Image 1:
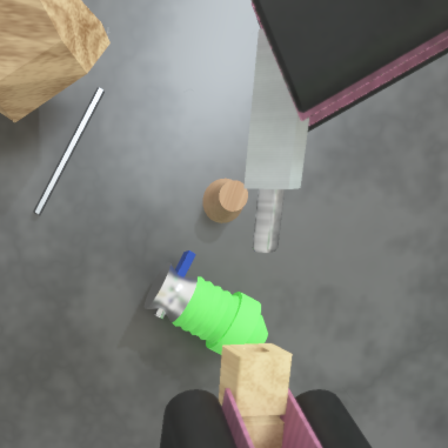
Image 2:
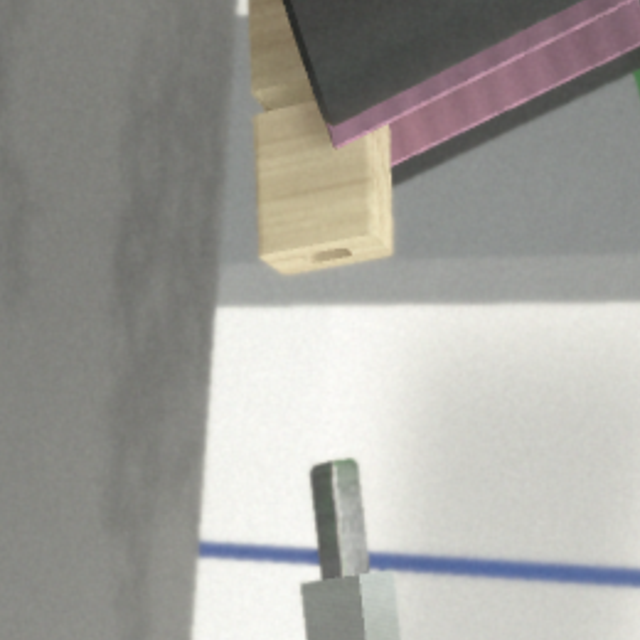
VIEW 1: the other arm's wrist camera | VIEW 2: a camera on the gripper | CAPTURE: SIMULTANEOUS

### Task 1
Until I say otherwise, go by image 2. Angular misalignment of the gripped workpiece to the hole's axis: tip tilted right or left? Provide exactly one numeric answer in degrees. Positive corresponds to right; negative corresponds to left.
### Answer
-4
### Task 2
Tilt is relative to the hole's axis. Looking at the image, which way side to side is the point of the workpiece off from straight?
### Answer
Left
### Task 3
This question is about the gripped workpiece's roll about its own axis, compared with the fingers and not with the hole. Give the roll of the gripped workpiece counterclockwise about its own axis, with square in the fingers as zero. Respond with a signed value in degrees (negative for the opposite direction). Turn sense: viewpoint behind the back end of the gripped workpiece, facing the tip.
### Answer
-24
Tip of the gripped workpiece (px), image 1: (264, 251)
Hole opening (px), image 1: (256, 349)
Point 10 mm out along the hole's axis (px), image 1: (260, 296)
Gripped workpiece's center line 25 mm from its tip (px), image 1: (282, 93)
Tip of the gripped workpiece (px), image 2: (333, 461)
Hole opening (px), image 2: (326, 255)
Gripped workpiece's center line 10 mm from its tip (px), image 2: (344, 570)
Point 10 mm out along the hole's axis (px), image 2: (331, 371)
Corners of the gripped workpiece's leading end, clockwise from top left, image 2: (310, 465), (331, 460), (356, 457), (335, 462)
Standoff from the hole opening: 18.0 mm
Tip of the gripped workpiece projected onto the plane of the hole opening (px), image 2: (325, 255)
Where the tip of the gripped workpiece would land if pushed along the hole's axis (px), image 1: (256, 349)
